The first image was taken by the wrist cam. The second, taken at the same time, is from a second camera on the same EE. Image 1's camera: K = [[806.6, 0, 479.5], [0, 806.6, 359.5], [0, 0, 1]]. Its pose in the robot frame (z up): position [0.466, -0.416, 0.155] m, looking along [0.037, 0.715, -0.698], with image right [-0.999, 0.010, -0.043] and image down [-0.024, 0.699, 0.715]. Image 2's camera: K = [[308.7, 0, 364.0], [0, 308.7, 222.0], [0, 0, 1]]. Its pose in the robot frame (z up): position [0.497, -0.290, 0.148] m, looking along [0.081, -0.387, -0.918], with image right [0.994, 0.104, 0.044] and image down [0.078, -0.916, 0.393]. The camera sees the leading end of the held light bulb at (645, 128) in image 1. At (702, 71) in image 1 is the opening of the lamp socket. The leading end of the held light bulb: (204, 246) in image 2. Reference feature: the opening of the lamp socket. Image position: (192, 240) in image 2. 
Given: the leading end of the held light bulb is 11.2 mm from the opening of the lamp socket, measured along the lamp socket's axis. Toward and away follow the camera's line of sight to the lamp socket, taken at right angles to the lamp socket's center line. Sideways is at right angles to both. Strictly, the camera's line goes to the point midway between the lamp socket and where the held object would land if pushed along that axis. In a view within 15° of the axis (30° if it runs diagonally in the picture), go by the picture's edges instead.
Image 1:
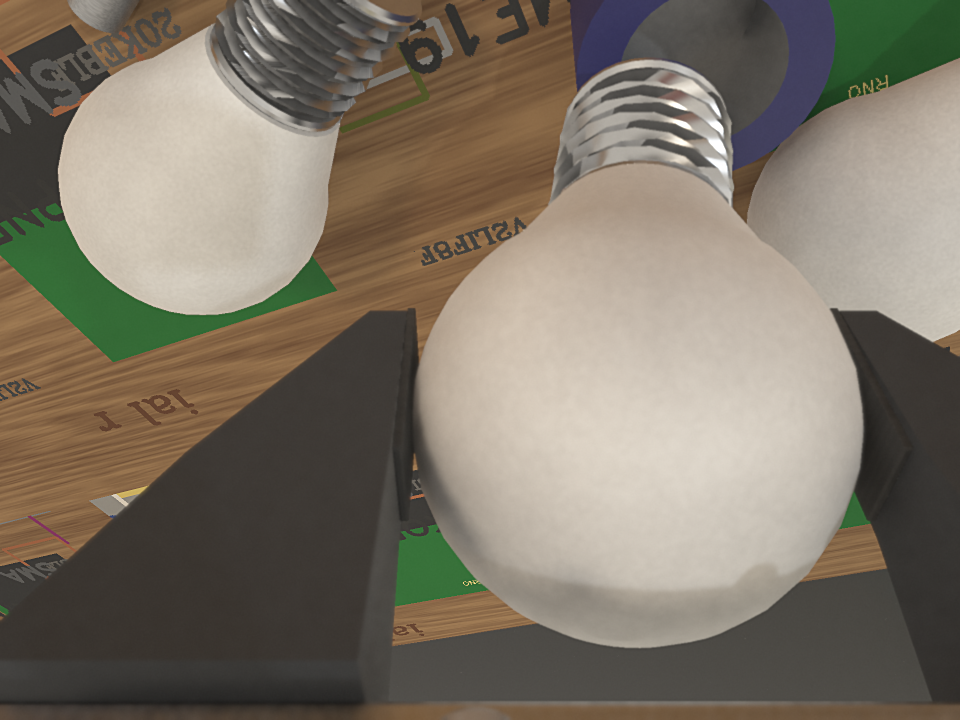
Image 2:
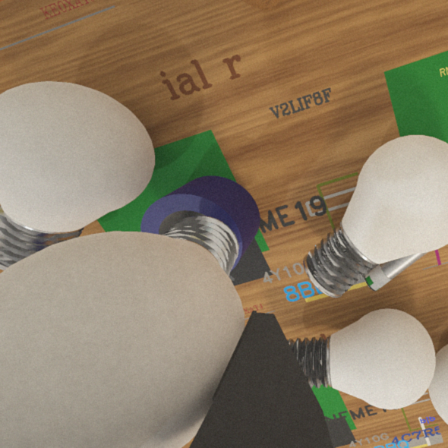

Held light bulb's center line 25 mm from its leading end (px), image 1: (638, 236)
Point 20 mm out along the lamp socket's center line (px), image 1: (723, 135)
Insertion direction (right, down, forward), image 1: [0.04, -0.71, 0.70]
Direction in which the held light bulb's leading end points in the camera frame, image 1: [0.16, -0.77, 0.61]
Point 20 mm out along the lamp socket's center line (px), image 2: (166, 265)
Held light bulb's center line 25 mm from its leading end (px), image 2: (179, 277)
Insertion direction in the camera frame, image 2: [-0.04, -0.39, 0.92]
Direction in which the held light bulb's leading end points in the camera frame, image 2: [-0.18, -0.31, 0.94]
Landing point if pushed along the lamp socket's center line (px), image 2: (215, 233)
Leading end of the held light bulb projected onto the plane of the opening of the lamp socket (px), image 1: (638, 93)
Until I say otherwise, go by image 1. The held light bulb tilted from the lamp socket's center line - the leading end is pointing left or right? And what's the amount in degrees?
9° right
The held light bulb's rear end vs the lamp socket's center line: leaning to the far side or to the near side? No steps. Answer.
Far side
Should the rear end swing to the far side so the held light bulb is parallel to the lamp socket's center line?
No
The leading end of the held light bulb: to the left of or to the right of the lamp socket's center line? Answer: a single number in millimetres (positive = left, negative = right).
+10.6
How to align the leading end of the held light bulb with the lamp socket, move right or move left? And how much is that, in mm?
10.6 mm right
